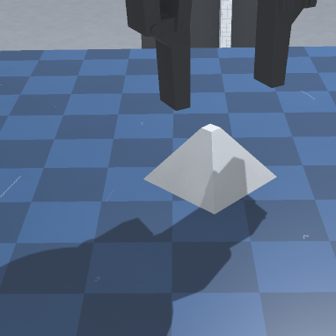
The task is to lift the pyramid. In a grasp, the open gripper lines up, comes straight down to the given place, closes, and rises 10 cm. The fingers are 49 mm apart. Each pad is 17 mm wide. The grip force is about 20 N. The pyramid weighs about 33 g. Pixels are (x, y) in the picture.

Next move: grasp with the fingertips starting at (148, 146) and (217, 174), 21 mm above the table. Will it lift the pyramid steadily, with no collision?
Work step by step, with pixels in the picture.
Way in: clear.
Between the pads: nothing. They close 4 mm to the side of it.
Answer: No.
